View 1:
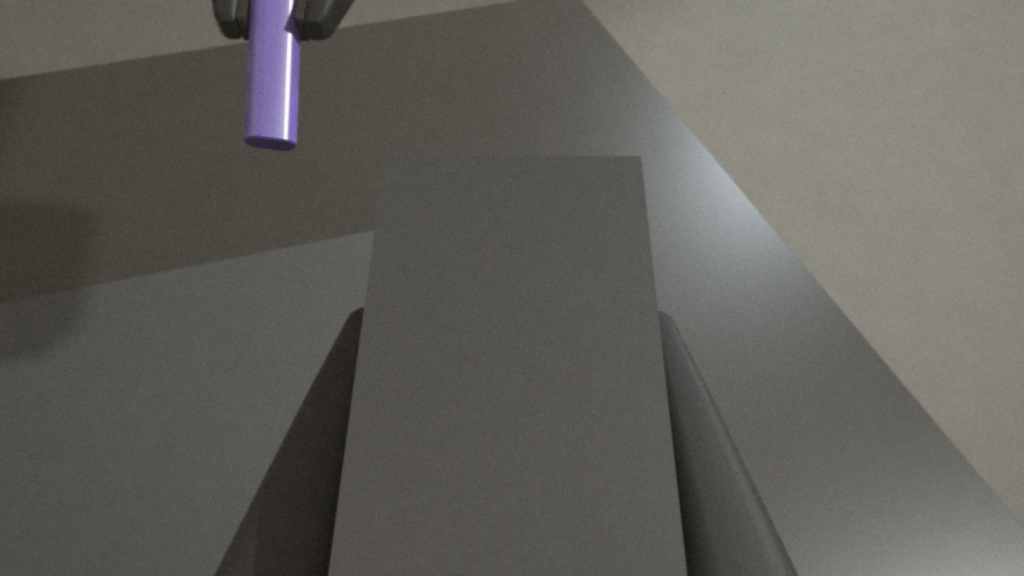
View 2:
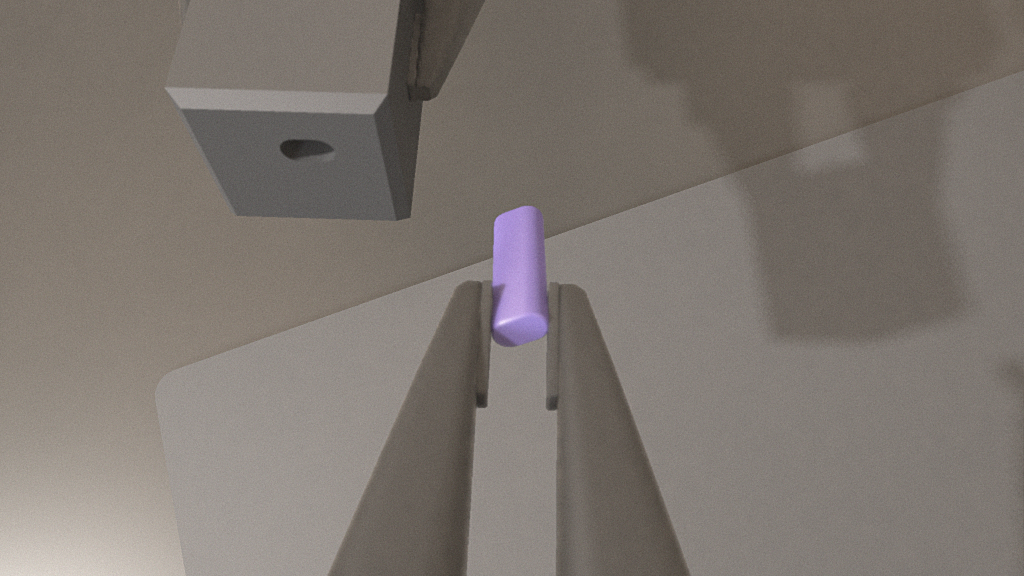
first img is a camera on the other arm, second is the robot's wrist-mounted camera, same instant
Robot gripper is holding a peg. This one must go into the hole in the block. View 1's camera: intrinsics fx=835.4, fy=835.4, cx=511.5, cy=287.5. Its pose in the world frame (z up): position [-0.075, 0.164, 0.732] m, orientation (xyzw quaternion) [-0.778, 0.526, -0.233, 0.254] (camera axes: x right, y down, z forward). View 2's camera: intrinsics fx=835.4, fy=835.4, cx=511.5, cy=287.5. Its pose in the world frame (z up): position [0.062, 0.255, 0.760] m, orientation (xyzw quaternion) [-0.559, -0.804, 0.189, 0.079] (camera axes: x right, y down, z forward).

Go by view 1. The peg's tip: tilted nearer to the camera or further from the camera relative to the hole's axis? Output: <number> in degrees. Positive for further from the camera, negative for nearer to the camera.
23

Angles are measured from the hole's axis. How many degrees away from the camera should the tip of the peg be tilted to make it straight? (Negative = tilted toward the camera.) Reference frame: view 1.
-23°

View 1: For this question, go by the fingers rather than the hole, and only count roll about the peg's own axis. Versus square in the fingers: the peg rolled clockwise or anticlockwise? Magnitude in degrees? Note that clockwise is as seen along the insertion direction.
Anticlockwise, 24°

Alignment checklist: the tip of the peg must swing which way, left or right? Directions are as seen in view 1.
left

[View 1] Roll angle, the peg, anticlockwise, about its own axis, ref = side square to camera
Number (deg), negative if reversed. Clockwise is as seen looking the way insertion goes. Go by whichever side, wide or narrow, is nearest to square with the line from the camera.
8

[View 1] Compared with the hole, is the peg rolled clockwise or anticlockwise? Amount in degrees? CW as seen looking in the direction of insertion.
Anticlockwise, 24°

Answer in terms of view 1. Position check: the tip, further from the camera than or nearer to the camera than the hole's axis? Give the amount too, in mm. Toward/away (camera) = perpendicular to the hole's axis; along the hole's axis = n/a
Further, 8.0 mm
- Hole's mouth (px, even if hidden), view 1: (493, 201)
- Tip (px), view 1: (270, 144)
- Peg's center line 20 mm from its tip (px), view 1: (275, 24)
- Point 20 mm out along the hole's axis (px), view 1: (496, 105)
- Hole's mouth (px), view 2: (307, 151)
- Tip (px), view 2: (518, 221)
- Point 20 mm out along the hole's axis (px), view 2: (288, 258)
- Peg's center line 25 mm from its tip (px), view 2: (520, 327)
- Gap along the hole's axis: 11.6 mm
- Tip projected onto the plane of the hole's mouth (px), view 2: (520, 160)
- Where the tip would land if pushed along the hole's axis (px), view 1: (256, 202)
